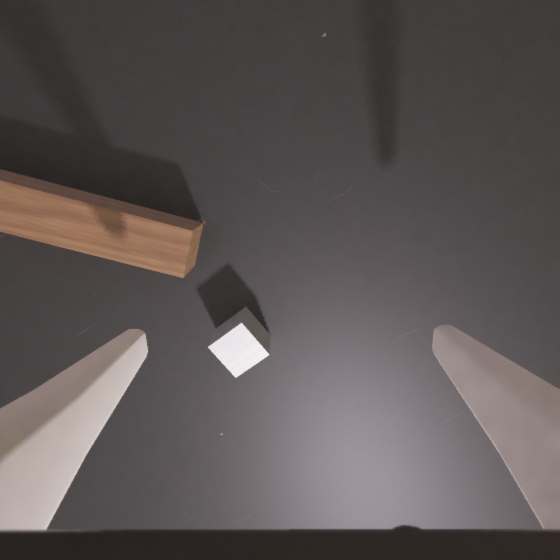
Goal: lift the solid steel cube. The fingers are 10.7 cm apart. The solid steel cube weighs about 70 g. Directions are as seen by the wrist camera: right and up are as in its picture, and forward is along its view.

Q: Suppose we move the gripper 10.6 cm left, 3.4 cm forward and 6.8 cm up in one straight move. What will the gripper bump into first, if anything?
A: The mallet
